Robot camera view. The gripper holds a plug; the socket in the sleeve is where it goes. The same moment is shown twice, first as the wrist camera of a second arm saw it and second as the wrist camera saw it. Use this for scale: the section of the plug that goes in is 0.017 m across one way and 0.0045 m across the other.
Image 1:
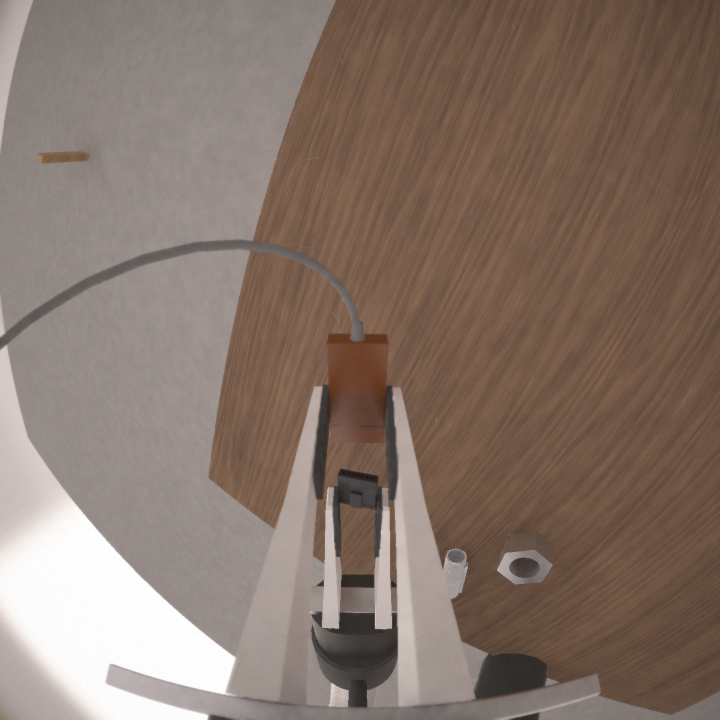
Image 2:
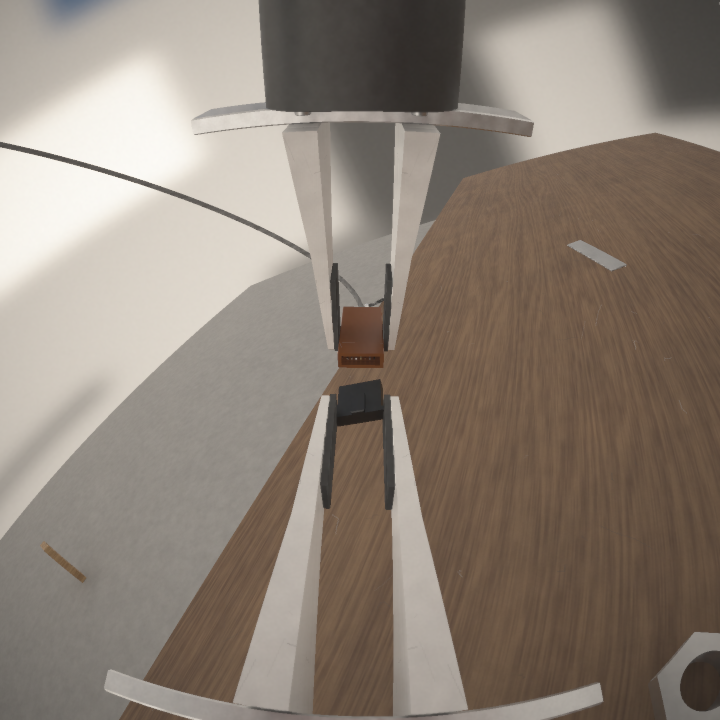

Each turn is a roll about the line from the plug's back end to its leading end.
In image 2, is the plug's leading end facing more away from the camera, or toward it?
away

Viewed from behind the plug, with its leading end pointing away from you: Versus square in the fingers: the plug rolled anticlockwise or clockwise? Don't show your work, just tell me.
anticlockwise

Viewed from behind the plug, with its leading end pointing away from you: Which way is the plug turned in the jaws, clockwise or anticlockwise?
anticlockwise

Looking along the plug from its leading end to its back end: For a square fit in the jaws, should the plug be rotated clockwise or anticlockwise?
anticlockwise

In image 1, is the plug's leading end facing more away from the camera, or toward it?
toward

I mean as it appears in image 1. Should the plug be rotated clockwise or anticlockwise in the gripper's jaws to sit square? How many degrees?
anticlockwise, 14°
